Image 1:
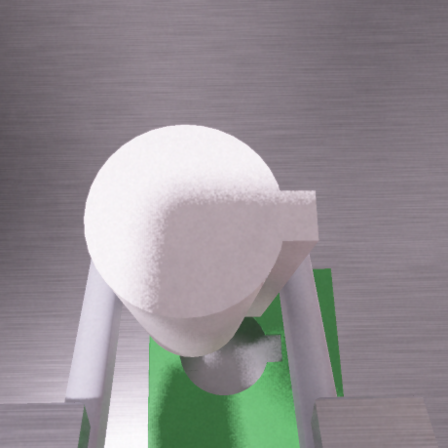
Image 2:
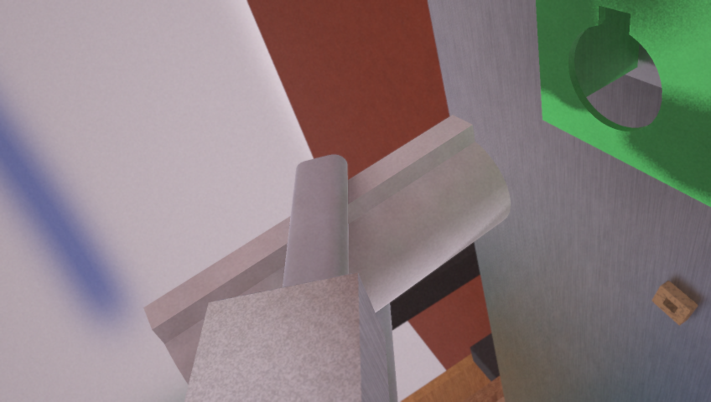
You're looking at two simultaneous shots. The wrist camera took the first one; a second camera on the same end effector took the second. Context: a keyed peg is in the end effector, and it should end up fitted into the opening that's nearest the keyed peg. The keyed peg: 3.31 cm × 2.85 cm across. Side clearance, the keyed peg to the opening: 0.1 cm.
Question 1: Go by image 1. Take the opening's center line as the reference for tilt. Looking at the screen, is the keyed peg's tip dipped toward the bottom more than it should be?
No
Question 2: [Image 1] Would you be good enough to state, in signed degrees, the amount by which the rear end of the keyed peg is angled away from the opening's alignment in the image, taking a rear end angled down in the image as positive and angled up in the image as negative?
+5.5°
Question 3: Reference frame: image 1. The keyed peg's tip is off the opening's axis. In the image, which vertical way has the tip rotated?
Up
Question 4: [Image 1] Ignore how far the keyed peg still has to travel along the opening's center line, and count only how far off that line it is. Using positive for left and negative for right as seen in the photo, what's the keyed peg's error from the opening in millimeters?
+9.5 mm
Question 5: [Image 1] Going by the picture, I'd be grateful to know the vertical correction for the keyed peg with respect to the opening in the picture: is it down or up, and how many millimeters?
Down, 4.7 mm
